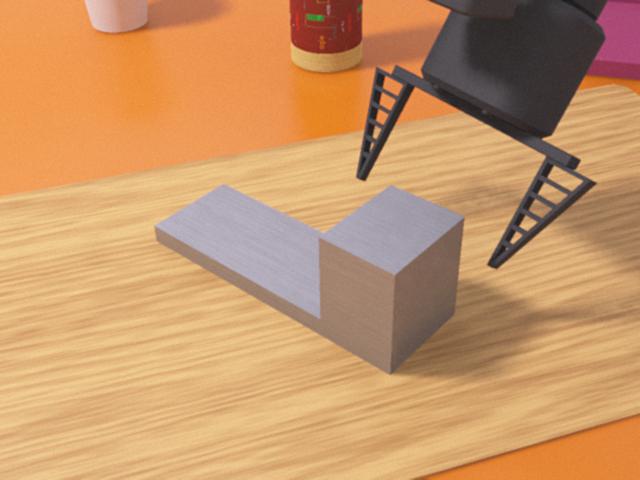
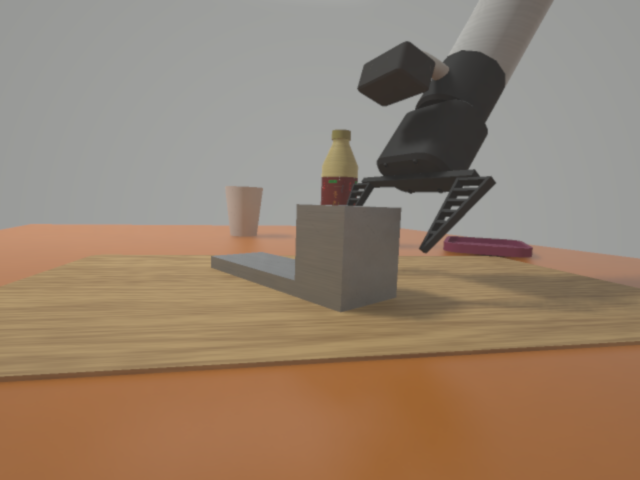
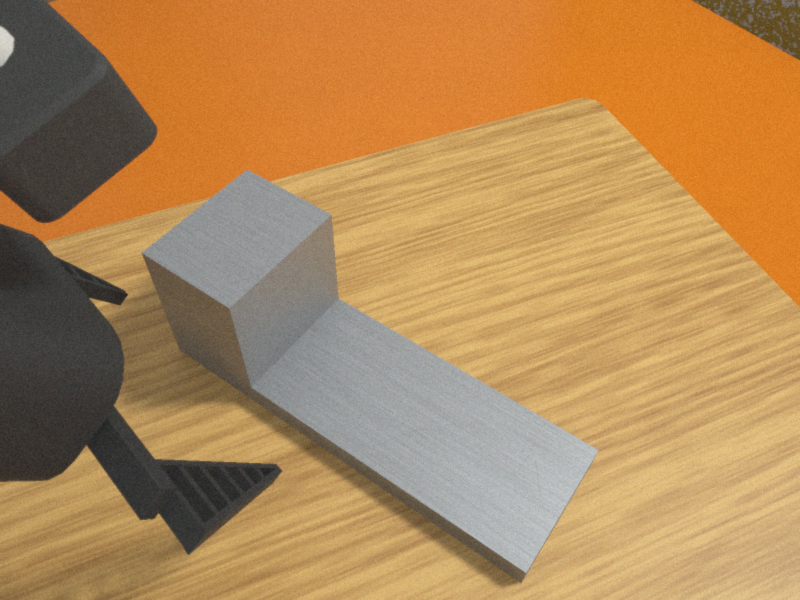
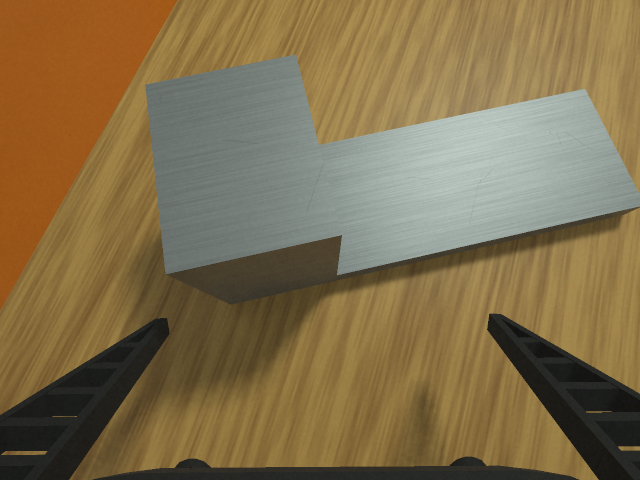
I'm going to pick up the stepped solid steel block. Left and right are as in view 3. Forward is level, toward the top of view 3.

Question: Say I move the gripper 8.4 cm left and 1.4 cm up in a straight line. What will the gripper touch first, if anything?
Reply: Nothing
